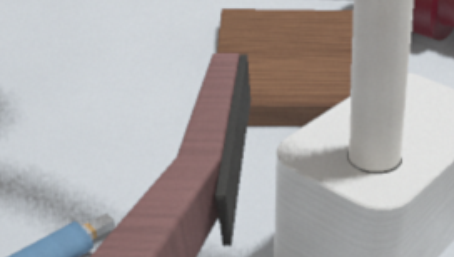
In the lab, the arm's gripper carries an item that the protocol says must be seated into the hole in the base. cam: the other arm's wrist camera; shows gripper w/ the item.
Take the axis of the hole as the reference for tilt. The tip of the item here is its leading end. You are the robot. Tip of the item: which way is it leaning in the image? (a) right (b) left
a
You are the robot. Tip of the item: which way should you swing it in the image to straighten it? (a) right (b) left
b
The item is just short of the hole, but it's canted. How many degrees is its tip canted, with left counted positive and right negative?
-3°
